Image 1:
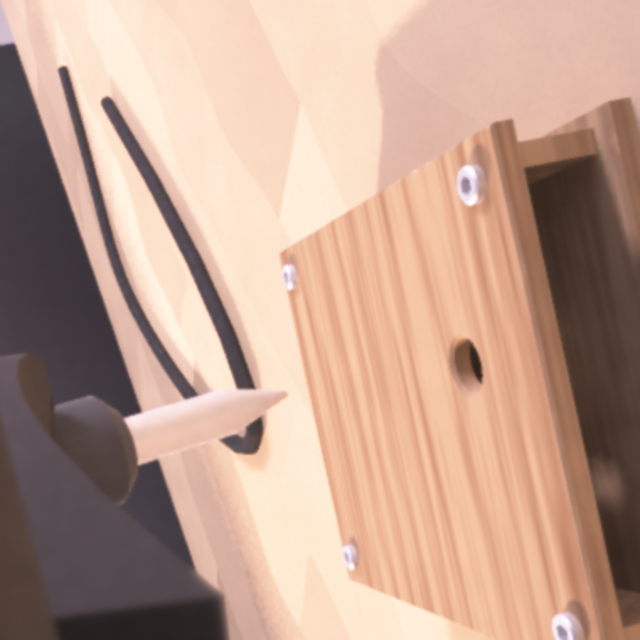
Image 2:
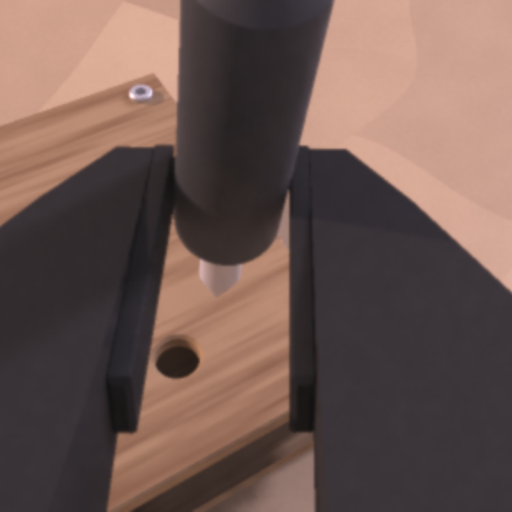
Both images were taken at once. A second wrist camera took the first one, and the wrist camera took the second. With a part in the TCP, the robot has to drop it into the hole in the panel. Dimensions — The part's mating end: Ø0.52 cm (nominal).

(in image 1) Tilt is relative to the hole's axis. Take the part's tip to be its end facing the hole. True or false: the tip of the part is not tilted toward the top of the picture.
False
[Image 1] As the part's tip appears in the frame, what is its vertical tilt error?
Tip tilted up
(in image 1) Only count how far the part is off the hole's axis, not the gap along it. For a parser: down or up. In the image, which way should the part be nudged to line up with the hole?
down
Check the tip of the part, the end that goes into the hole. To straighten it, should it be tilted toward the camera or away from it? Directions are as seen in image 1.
Toward the camera
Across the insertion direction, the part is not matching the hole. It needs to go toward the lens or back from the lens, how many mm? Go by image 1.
Back from the lens, 9.3 mm.
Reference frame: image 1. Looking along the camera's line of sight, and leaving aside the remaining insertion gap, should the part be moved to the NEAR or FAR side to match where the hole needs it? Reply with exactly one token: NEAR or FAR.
FAR
